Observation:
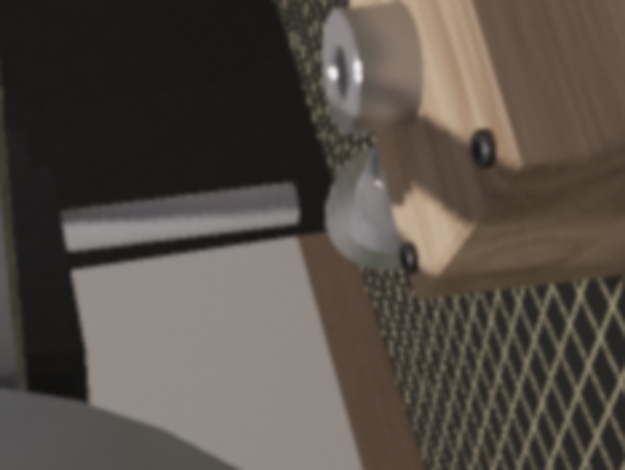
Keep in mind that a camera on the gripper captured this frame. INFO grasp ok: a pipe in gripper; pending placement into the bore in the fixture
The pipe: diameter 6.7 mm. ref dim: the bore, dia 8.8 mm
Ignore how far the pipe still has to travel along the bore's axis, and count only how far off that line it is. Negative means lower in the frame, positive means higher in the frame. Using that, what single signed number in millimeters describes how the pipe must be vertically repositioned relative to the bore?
+19.8 mm
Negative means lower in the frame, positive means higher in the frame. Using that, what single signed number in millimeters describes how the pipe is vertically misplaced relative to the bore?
-19.8 mm
